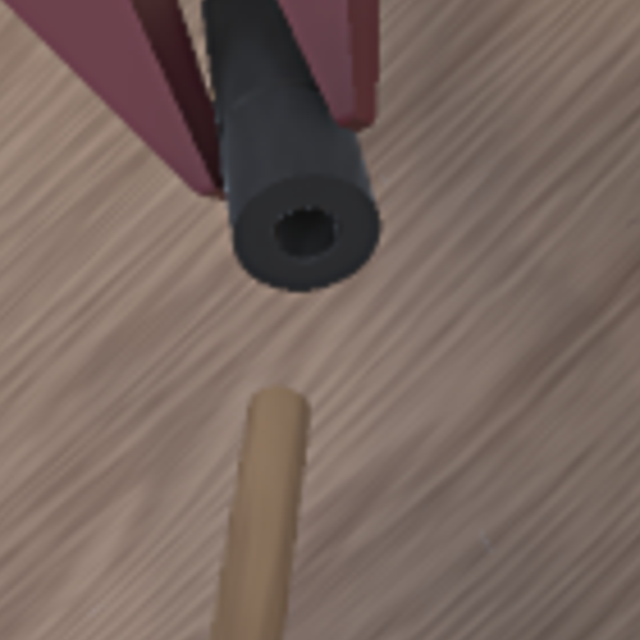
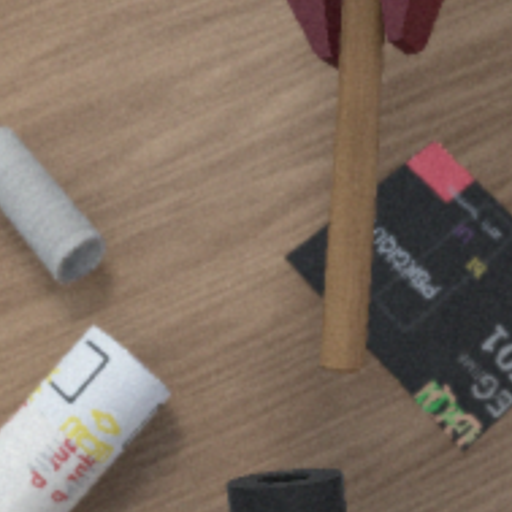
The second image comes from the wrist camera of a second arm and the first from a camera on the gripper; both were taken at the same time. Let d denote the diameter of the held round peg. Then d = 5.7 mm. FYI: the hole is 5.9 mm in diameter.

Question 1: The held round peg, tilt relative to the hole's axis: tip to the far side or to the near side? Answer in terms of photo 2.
far side

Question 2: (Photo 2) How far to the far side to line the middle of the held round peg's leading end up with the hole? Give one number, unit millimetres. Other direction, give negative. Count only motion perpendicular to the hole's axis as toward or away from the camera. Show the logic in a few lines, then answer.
Photo 2: tip at (341,370), hole at (284,477)
Photo 1: tip at (280,403), hole at (306,235)
Let g be the gap along the axis, d the offset away from photo 2's camera, and s the offset to the right in photo 2
s ≈ 8.1 mm
In photo 2 it looks 12.7 mm out along the axis: 0.99 g + 0.15 d - 0.01 s = 12.7
In photo 1 it looks 14.4 mm out along the axis: 0.64 g + 0.71 d + 0.29 s = 14.4
Solving: g = 12.0 mm, d = 6.2 mm
Final answer: -6.2
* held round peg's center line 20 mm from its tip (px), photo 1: (255,578)
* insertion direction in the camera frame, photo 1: [-0.06, -0.54, 0.84]
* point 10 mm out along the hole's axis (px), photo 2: (276,395)
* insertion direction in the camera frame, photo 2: [0.10, 0.97, -0.22]
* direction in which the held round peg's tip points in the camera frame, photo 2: [-0.07, 0.99, -0.10]
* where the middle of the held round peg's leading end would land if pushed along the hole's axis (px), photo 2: (350,464)
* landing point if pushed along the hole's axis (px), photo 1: (267,315)

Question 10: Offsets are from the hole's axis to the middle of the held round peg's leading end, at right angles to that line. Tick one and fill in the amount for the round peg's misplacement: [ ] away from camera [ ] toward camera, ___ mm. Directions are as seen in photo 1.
Away from camera, 8.9 mm

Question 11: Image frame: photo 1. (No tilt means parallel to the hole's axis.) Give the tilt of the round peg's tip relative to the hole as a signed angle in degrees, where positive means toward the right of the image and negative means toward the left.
+12°
